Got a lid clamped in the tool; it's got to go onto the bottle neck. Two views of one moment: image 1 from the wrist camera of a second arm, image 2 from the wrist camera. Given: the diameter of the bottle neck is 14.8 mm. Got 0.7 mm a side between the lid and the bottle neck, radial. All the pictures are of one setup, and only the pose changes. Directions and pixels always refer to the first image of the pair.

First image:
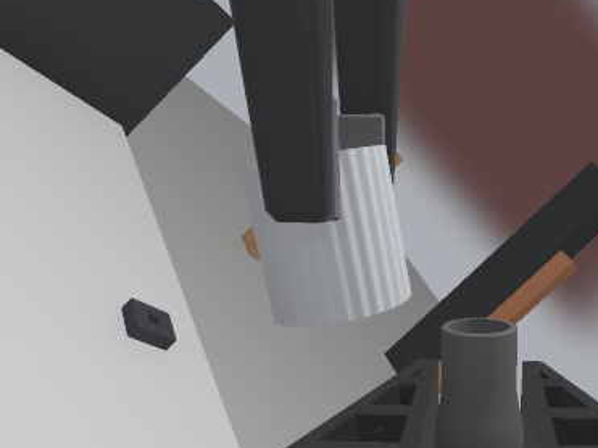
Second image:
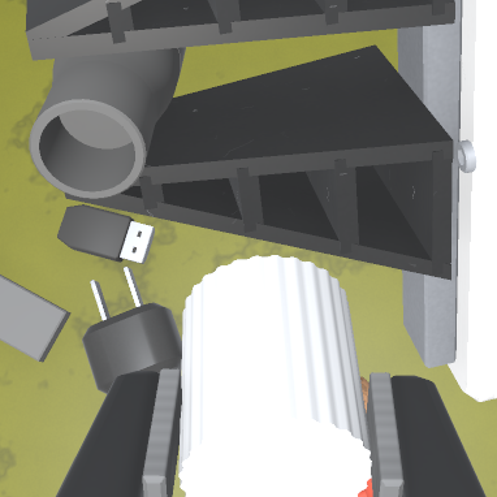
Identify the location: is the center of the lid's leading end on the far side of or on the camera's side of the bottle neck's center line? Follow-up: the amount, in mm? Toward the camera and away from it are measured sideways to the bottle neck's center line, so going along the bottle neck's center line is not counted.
camera's side, 18.6 mm
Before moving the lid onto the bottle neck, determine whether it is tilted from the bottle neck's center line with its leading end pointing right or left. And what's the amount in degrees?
right, 9 degrees
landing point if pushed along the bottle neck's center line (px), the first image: (346, 356)

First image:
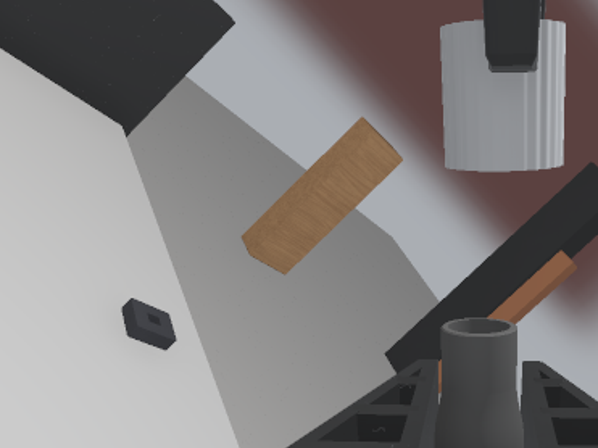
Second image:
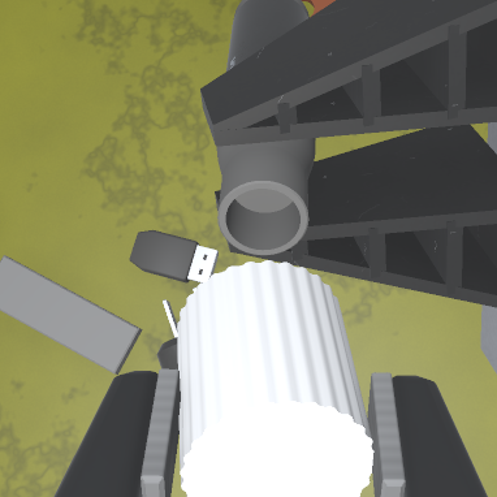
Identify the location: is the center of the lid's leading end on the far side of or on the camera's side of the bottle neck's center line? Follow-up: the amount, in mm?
camera's side, 0.7 mm
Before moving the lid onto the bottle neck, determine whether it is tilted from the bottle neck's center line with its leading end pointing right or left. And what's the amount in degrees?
right, 1 degree
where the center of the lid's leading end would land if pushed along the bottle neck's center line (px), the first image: (502, 327)

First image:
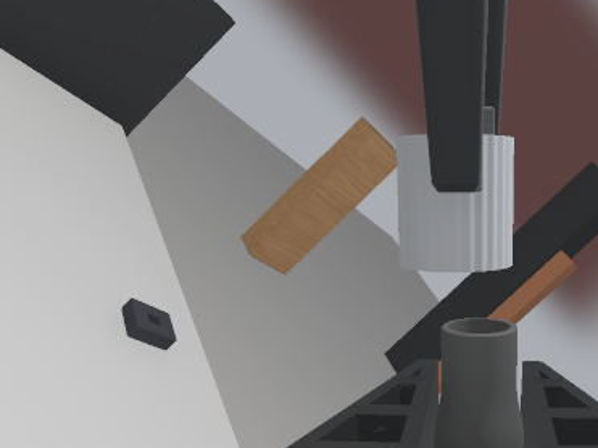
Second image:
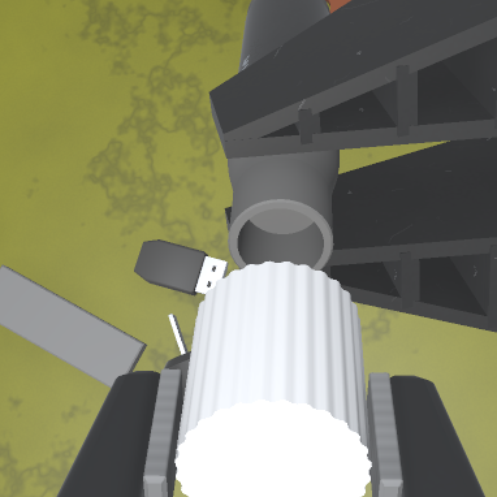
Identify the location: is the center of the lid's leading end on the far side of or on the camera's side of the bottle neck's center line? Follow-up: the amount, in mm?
far side, 0.5 mm
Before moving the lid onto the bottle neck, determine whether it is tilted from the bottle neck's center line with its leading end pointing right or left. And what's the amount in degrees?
0 degrees
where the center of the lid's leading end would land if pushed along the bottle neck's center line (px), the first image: (456, 325)

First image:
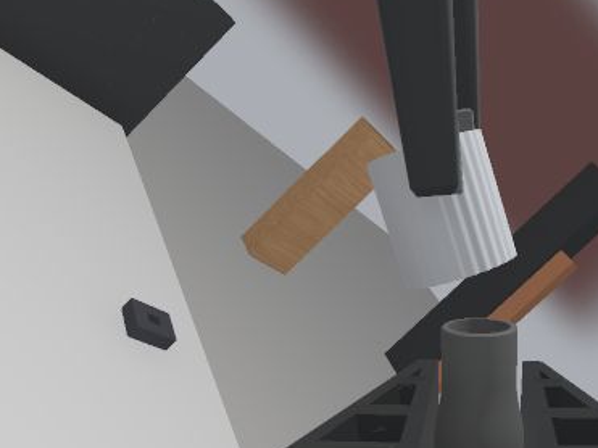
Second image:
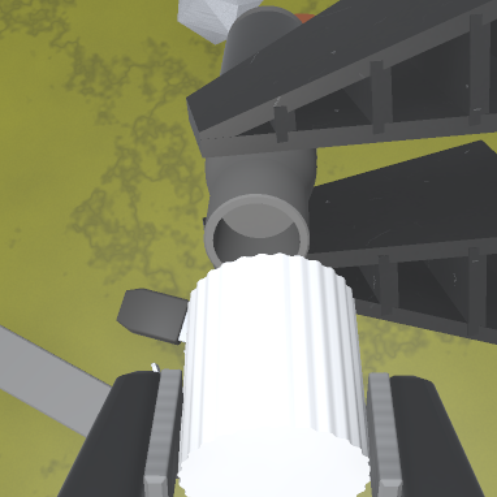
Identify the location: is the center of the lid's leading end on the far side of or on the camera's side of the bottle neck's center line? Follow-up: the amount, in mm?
camera's side, 1.9 mm
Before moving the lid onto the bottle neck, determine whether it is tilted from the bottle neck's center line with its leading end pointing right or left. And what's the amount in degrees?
right, 17 degrees
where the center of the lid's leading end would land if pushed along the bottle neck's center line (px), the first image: (461, 328)
